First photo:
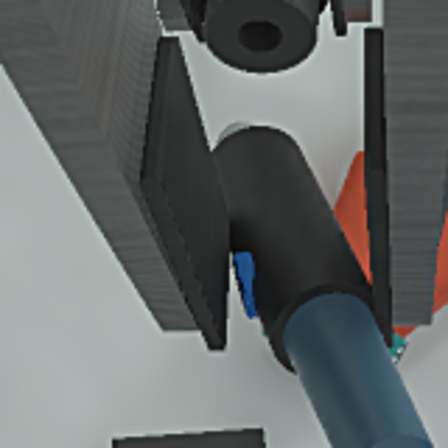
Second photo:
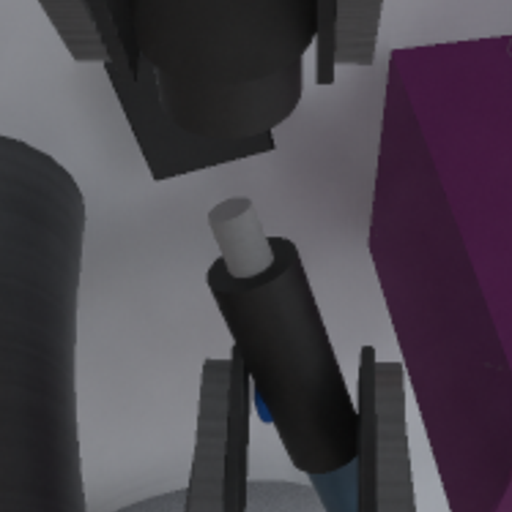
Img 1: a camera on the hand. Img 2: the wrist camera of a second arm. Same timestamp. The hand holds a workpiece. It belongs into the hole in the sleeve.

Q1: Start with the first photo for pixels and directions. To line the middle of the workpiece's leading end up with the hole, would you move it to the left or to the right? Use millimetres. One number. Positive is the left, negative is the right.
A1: -1.2
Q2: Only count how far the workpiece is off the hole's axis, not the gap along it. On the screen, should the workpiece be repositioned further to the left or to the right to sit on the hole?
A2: It should be repositioned further to the right.
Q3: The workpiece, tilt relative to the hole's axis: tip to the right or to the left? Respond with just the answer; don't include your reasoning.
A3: Left
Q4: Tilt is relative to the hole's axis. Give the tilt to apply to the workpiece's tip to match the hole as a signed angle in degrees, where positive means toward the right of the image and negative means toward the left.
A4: +14.0°
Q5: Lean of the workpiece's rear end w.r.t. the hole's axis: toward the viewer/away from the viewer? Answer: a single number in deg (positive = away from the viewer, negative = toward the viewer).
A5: -24.6
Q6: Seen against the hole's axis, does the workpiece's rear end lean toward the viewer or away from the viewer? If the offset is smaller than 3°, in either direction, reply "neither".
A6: Toward
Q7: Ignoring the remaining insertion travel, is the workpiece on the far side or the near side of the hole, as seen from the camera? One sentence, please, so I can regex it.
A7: It is on the near side.
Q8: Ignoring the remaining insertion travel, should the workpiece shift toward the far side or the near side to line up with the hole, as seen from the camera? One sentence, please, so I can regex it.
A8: It should shift toward the far side.
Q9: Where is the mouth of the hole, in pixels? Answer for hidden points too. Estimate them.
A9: (260, 36)
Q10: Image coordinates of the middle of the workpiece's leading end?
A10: (240, 141)
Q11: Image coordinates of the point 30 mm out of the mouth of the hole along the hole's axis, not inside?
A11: (244, 217)
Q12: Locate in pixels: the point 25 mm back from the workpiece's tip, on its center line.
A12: (289, 248)
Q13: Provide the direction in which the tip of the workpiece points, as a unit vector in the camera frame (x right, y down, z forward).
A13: [-0.33, -0.65, 0.69]
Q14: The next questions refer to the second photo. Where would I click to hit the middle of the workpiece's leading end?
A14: (229, 209)
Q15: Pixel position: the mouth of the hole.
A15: (230, 89)
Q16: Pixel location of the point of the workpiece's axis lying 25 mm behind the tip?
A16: (294, 367)
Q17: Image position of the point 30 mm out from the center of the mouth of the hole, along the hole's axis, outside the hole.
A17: (243, 256)
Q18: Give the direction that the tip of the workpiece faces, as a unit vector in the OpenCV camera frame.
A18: [-0.29, -0.85, -0.44]
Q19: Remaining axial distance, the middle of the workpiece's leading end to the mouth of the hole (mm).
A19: 19.2 mm
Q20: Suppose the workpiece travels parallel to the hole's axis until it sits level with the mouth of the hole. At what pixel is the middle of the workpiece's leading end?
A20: (219, 95)
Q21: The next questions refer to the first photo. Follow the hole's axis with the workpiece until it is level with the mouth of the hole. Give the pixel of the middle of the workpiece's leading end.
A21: (251, 32)
